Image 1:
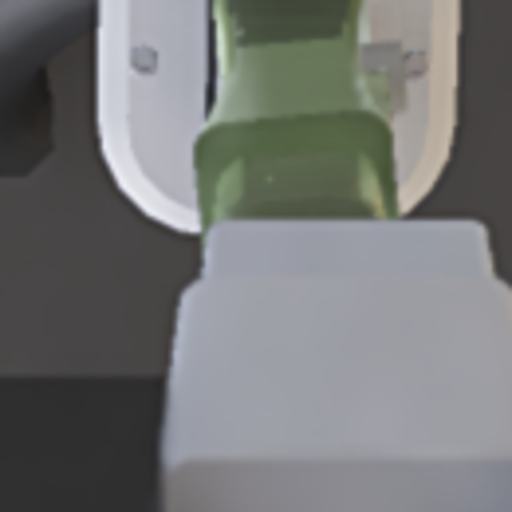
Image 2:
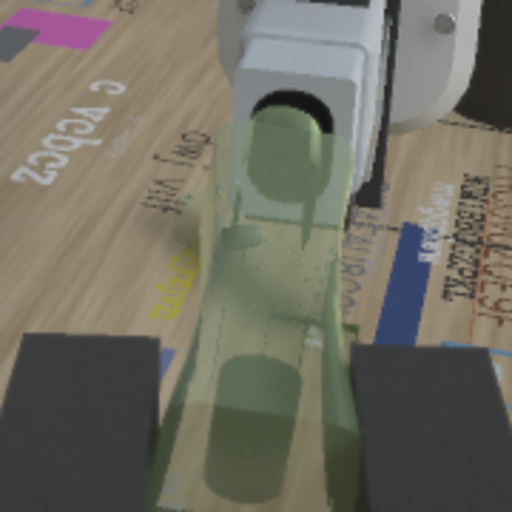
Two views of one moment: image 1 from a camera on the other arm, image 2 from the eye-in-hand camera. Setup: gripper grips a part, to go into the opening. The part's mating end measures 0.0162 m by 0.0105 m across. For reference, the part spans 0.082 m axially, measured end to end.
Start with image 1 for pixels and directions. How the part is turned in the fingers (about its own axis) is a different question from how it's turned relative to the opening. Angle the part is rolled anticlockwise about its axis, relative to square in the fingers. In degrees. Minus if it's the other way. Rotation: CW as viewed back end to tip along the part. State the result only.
-7
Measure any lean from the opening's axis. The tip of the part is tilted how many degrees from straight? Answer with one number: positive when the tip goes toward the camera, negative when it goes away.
+5°
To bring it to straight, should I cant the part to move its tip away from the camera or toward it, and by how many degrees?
Tip away from the camera, 5°
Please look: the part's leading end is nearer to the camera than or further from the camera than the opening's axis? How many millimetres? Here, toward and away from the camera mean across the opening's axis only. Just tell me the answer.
Nearer, 0.2 mm
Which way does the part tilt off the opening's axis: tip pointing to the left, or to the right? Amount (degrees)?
Right, 1°
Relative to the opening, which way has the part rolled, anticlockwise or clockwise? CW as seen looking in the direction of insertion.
Clockwise
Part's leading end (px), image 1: (299, 250)
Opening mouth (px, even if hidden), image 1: (346, 317)
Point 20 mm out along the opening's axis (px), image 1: (343, 224)
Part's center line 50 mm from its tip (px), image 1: (296, 107)
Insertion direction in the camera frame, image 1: [0.00, 0.29, -0.96]
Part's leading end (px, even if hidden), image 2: (279, 158)
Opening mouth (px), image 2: (290, 147)
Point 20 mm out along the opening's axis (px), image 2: (272, 203)
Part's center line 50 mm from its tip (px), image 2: (265, 333)
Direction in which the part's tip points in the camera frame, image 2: [0.06, -0.33, 0.94]
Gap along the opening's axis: 13.7 mm
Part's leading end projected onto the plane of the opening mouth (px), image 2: (291, 121)
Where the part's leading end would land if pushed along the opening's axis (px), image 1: (298, 315)
